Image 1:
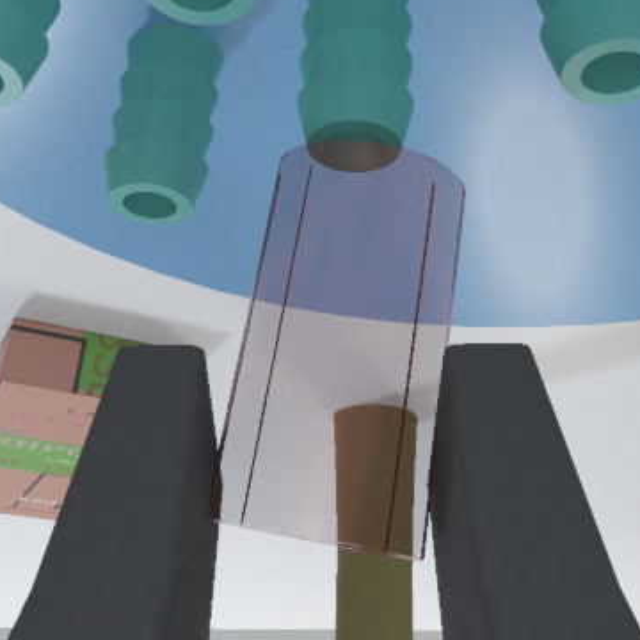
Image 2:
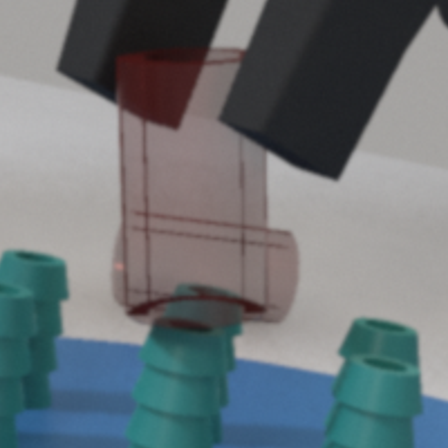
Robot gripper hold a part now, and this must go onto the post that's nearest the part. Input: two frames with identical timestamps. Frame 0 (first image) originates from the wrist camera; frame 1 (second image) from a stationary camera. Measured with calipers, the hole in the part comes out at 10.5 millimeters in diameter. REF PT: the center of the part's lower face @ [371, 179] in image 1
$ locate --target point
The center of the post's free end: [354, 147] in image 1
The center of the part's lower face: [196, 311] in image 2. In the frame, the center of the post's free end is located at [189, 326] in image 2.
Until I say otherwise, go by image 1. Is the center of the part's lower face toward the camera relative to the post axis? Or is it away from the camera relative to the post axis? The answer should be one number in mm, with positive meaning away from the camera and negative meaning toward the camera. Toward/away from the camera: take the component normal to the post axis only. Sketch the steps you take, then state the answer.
Image 1: leading end at [371, 179], post at [354, 147]
Image 2: leading end at [196, 311], post at [189, 326]
Let g be the gap along the axis, d the offset away from image 1's camera, and s the offset to the right in image 1
s ≈ 1.5 mm
In image 1 it looks 2.7 mm out along the axis: 0.83 g + 0.55 d - 0.01 s = 2.7
In image 2 it looks 1.7 mm out along the axis: 0.98 g - 0.18 d - 0.11 s = 1.7
Solving: g = 2.2 mm, d = 1.6 mm
Answer: +1.6
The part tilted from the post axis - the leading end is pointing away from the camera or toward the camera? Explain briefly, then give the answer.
If it were straight, the part would be seen about 58° from end-on
It's seen about 67° from end-on
Its back end leans 67 - 58 = 9° away from the camera, so its leading end points toward the camera
Answer: toward
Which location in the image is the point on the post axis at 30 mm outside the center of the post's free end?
[345, 534]
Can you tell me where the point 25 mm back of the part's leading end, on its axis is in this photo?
[319, 498]
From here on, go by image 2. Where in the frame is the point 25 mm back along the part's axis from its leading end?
[191, 82]
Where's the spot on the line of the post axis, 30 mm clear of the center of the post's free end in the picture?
[239, 56]
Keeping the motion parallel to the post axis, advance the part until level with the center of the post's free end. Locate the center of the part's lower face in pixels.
[193, 330]
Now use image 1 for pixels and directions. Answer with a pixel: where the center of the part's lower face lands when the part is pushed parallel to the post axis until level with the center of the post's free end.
[371, 157]
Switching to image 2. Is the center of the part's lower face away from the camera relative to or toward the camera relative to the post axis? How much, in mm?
toward, 2.1 mm
